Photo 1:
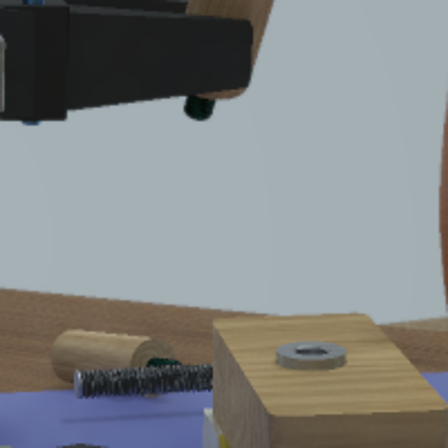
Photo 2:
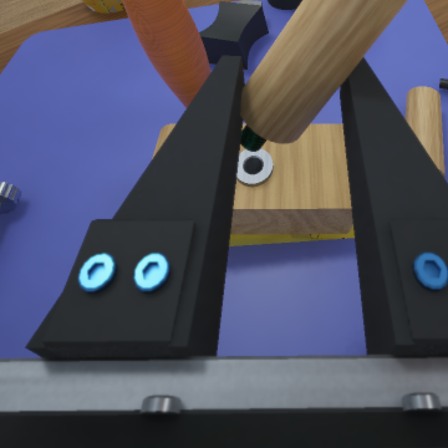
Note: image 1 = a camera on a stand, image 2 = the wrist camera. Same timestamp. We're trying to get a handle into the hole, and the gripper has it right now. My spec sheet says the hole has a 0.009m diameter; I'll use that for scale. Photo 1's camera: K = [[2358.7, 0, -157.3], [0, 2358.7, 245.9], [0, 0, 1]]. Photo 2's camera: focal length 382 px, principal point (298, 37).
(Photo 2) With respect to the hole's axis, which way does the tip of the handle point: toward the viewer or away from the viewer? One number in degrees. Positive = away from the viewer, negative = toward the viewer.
-4
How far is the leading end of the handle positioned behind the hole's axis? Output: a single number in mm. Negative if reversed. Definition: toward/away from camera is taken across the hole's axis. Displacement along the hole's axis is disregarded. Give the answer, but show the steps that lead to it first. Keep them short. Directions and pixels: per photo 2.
Photo 2: tip at (249, 141), hole at (253, 164)
Photo 1: tip at (197, 111), hole at (311, 350)
Let g be the gap along the axis, d the offset away from photo 2's camera, and s the offset to the right in photo 2
s ≈ -0.1 mm
In photo 2 it looks 6.8 mm out along the axis: 0.51 g + 0.86 d = 6.8
In photo 1 it looks 62.8 mm out along the axis: 0.96 g + 0.1 d - 0.24 s = 62.8
Solving: g = 68.8 mm, d = -32.9 mm
Answer: -32.9
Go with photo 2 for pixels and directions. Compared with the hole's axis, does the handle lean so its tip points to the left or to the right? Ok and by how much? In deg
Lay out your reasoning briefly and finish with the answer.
Tip at (249, 141)
50 mm back along its center line: (343, 14)
If it were straight, that would be at (233, 10)
The difference has a component of 113.1 px to the right
At about 4.29 px/mm, that's 113.1 / 4.29 = 26.4 mm
Its back end leans asin(26.4 / 50) = 32° that way, so its tip points to the left
Answer: 32° left
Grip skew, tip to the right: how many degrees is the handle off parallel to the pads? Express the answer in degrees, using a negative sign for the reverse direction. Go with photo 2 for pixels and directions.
-30
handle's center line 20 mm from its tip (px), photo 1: (215, 53)
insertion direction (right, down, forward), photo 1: [0.04, 0.97, 0.22]
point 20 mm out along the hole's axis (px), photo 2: (250, 141)
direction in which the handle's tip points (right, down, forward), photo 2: [-0.51, 0.74, 0.43]
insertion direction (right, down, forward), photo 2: [-0.01, 0.75, 0.66]
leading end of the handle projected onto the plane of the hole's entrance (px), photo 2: (261, 233)
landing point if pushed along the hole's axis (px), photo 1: (199, 360)
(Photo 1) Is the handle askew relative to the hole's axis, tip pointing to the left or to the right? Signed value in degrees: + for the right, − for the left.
-14
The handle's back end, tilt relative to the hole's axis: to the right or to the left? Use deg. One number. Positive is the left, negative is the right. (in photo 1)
-14
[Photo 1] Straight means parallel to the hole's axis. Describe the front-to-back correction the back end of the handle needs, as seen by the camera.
Leaning away from the camera
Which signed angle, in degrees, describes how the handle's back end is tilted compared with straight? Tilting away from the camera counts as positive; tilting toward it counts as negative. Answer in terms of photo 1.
-29°
